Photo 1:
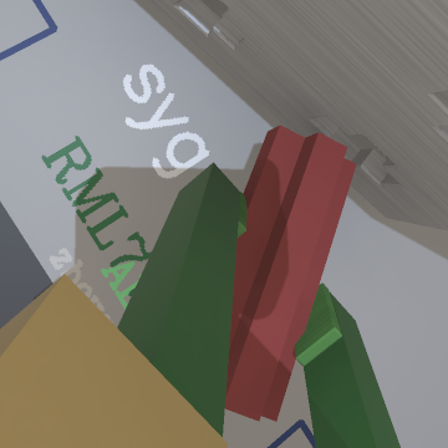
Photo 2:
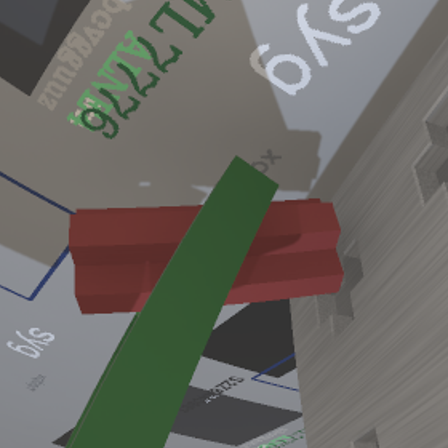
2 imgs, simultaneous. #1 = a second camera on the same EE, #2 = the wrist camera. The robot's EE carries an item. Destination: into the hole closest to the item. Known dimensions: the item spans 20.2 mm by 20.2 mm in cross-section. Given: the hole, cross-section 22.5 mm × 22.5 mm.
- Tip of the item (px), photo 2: (328, 244)
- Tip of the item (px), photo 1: (311, 147)
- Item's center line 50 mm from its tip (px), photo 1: (230, 379)
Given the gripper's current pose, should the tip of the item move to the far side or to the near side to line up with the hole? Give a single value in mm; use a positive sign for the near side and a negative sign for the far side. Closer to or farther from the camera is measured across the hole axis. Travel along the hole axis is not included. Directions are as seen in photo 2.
-2.1
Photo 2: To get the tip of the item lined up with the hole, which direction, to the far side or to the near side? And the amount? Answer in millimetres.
Far side, 2.1 mm
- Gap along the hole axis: 4.4 mm
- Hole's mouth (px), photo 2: (336, 284)
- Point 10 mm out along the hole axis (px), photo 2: (294, 276)
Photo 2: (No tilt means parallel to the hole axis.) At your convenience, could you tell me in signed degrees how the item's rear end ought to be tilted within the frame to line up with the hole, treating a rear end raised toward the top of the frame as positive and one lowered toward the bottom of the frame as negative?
+17.2°
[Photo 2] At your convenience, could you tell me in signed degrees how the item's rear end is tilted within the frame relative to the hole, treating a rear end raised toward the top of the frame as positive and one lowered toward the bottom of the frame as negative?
-17.2°
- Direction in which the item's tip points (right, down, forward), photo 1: [0.36, -0.86, 0.37]
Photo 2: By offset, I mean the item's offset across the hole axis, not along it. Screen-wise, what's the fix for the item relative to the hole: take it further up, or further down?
Take it further down on the screen.
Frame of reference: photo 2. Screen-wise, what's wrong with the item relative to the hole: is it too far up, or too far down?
It's too far up on the screen.
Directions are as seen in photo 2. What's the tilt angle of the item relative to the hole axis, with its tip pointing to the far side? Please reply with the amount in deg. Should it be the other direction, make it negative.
-6.8
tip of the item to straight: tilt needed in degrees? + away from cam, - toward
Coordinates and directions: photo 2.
+6.8°
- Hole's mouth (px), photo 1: (354, 152)
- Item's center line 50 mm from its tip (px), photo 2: (94, 260)
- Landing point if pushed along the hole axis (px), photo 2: (346, 248)
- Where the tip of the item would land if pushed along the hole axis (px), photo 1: (323, 133)
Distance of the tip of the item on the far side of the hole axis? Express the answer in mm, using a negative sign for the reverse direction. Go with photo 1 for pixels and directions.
3.0
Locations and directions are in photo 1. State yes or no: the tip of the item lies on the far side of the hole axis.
Yes
